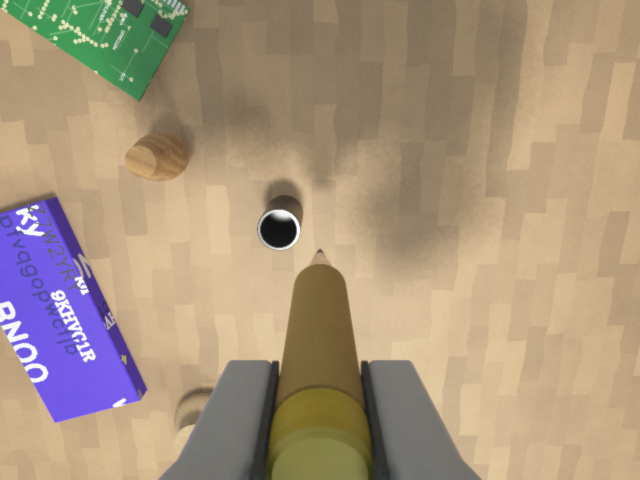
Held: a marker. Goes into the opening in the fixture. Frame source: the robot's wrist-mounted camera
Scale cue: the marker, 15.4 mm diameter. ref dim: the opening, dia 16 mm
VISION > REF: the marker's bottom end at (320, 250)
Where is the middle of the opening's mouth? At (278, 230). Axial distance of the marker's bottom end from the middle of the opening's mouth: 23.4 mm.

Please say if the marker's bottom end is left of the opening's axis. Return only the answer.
No

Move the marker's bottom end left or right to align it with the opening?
Left

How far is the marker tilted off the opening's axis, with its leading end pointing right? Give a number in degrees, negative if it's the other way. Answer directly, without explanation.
0

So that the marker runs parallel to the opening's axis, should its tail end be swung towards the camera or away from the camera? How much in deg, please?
0°

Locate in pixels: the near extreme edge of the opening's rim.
(281, 212)

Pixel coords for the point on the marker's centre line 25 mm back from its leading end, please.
(320, 274)

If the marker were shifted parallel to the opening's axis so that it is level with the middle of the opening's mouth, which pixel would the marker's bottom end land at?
(320, 234)

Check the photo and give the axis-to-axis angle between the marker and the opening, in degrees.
0

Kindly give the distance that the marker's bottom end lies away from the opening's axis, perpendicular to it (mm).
17.6
